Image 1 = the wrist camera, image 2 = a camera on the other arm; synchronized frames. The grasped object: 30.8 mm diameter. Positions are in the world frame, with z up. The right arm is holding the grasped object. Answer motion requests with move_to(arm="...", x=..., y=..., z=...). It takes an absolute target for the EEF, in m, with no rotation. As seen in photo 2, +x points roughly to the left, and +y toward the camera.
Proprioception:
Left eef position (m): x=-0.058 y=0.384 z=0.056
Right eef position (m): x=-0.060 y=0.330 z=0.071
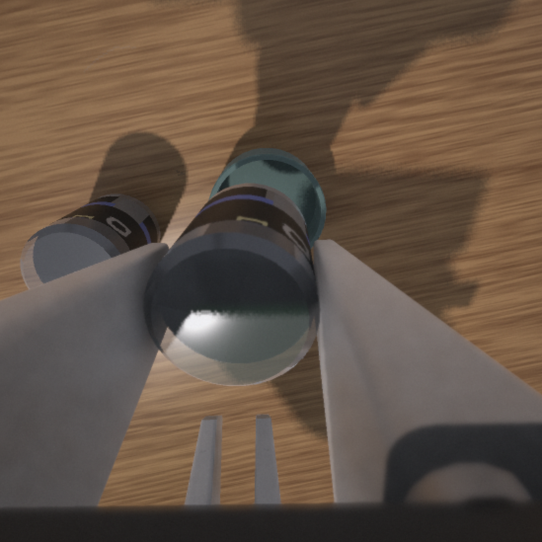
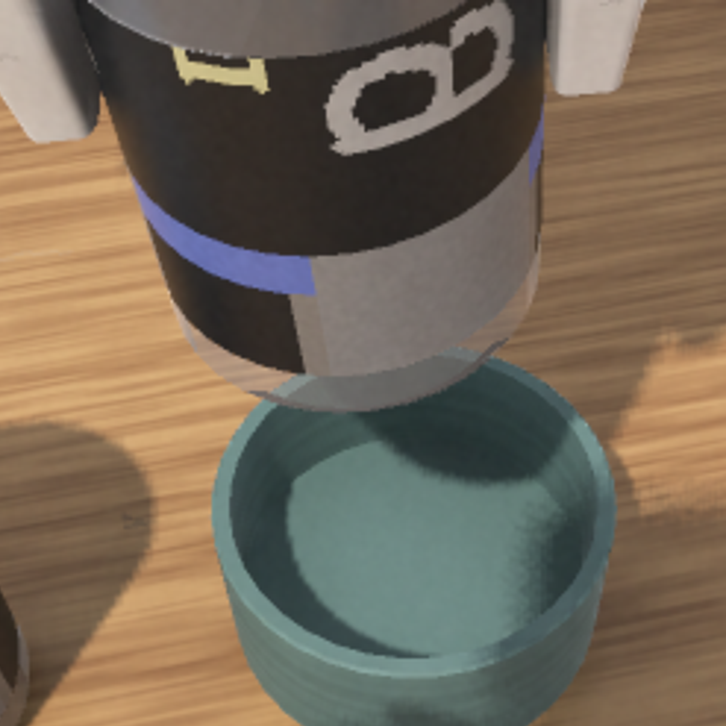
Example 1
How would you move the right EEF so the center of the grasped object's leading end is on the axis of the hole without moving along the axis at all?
move_to(arm="right", x=-0.065, y=0.332, z=0.071)
